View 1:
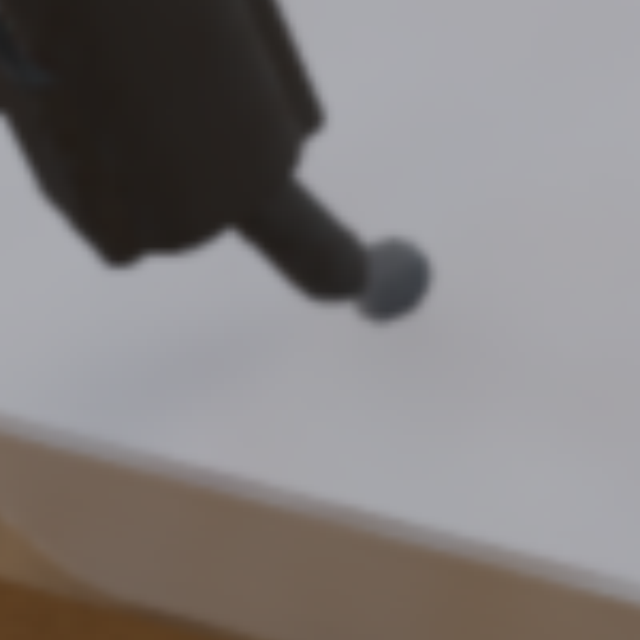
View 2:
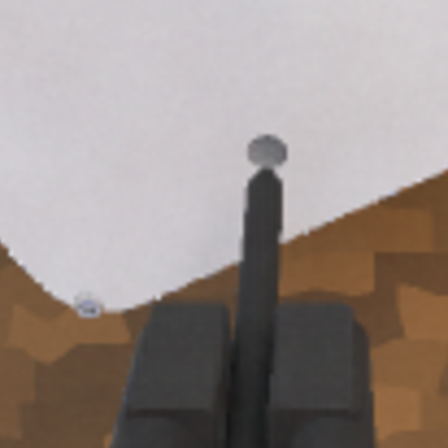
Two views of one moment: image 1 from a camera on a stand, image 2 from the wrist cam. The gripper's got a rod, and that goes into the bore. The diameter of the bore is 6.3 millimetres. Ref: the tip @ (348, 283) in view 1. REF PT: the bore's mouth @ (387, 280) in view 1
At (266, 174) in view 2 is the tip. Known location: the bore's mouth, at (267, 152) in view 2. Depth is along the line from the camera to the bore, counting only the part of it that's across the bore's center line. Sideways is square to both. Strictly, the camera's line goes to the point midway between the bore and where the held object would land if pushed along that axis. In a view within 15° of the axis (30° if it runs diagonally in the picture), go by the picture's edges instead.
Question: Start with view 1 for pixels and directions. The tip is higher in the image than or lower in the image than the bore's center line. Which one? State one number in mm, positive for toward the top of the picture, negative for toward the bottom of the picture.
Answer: -2.0

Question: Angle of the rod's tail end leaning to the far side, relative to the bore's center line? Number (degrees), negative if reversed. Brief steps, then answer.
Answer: Tip at (348, 283)
10 mm back along its center line: (292, 229)
If it were straight, that would be at (292, 229)
The difference has a component of 0.0 px to the far side
At about 12.9 px/mm, that's 0.0 / 12.9 = 0.0 mm
Its tail end leans asin(0.0 / 10) = 0° that way
=> 0
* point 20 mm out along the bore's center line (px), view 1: (274, 171)
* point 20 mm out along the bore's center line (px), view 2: (261, 236)
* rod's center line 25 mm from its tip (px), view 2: (258, 284)
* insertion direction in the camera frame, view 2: [0.00, -0.65, 0.76]
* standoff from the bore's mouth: 2.9 mm
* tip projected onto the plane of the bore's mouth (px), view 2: (266, 163)
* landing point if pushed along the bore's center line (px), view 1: (364, 298)
